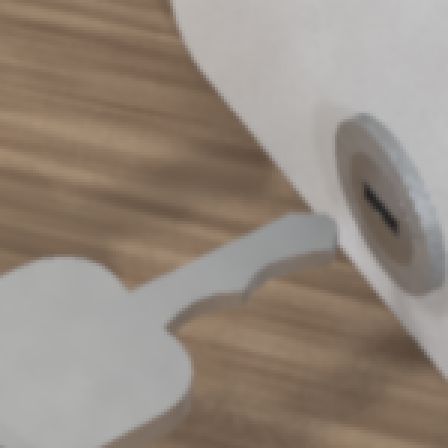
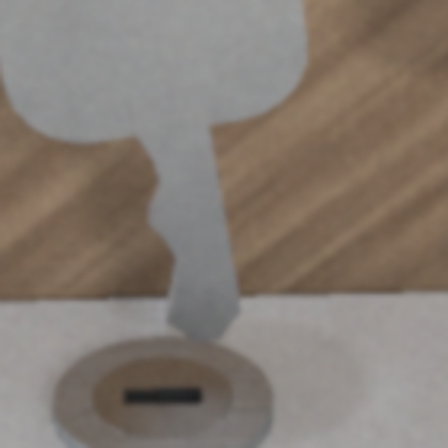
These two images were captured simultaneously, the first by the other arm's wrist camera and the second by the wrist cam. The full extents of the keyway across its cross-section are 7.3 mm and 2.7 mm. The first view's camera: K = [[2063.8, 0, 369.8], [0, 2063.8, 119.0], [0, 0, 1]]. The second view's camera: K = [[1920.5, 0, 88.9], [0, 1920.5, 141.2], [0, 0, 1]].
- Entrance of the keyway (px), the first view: [381, 209]
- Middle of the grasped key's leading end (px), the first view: [333, 227]
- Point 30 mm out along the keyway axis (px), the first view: [126, 325]
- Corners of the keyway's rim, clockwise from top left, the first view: [363, 179], [398, 221], [399, 239], [364, 197]
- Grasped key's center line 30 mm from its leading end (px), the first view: [97, 345]
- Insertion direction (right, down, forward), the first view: [0.86, -0.38, 0.33]
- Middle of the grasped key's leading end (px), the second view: [207, 333]
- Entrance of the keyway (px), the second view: [162, 396]
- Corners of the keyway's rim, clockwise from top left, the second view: [122, 389], [202, 387], [203, 404], [122, 405]
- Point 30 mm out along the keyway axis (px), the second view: [155, 103]
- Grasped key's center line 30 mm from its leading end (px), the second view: [155, 61]
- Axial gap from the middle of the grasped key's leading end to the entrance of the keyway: 4 mm
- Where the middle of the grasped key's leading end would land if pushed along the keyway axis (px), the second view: [207, 367]
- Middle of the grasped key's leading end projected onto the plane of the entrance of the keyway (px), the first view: [363, 214]
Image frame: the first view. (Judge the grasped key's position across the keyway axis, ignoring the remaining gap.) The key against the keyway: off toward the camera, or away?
away
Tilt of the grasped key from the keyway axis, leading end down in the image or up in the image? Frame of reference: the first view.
Up
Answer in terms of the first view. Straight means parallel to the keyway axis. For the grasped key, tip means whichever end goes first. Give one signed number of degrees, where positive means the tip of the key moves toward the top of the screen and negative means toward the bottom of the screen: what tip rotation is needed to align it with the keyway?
-1.9
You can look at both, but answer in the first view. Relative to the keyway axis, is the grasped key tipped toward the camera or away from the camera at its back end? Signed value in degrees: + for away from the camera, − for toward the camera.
-10.1
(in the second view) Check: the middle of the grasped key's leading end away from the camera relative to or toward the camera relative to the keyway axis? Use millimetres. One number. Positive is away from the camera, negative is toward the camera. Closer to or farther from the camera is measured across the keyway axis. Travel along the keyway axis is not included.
5
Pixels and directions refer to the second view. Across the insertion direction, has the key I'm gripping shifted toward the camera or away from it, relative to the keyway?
It has shifted away from the camera.
